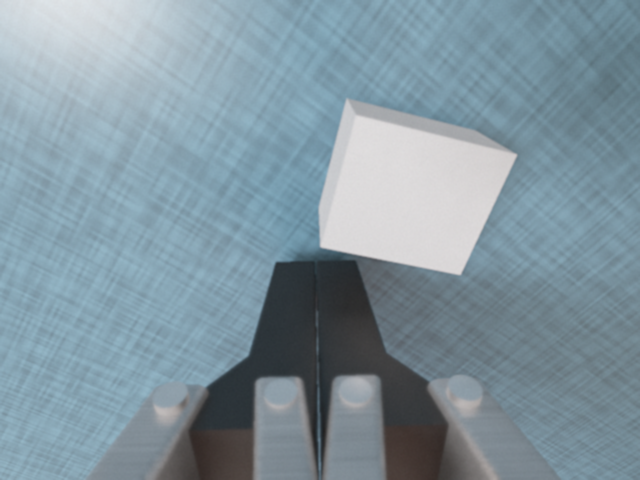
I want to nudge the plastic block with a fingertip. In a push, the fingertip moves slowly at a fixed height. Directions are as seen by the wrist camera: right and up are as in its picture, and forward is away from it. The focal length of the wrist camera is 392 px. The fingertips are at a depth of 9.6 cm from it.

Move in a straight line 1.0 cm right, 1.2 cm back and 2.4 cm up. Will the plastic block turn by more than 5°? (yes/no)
yes

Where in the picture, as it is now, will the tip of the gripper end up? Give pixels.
(361, 195)

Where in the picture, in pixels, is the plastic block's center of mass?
(402, 185)
